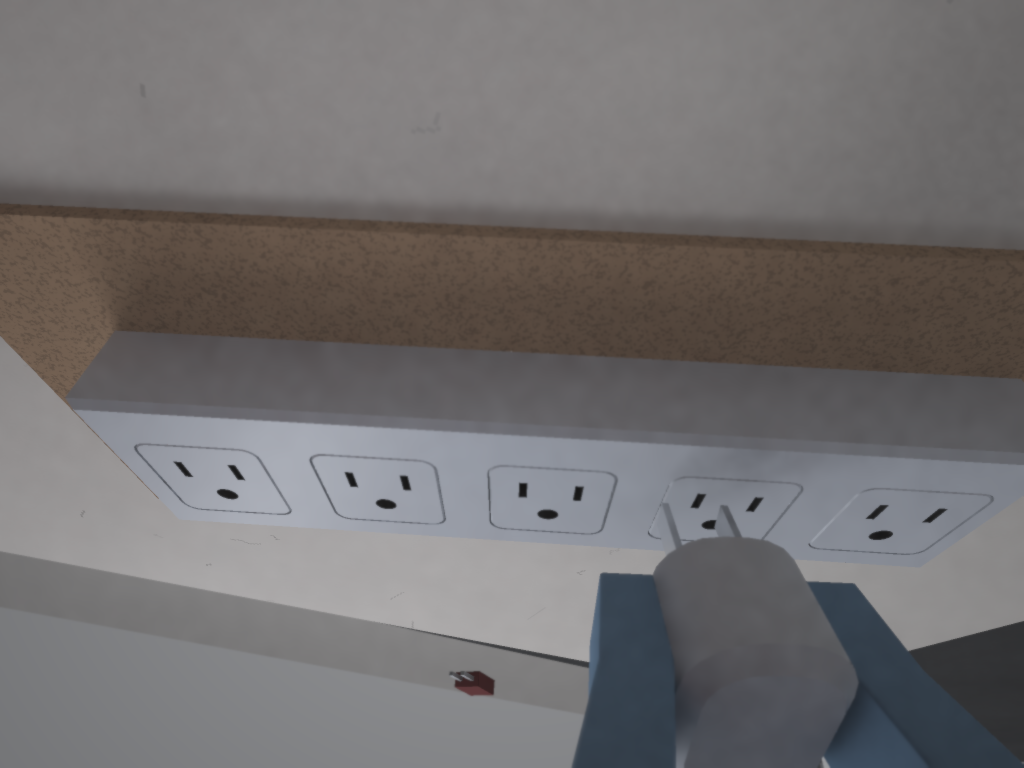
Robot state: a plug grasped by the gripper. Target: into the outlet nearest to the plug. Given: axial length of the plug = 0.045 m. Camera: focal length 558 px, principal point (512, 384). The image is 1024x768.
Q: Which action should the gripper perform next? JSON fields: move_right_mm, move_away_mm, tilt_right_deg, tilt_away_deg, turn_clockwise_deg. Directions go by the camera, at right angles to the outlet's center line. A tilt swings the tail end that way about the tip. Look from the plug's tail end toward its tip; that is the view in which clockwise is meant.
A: {"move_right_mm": 7.7, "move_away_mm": 6.0, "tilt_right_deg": -8, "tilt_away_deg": 20, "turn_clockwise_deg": 0}
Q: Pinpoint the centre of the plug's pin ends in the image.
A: (687, 531)
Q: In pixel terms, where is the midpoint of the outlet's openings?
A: (719, 513)
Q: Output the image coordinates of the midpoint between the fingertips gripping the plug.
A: (716, 615)
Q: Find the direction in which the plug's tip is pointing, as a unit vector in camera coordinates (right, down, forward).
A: [0.03, -0.48, 0.88]
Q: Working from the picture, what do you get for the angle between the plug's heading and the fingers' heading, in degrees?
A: 0.0°
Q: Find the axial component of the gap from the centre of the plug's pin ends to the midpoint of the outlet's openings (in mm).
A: 6.7 mm
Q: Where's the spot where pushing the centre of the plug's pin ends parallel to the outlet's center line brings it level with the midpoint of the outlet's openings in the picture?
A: (683, 504)
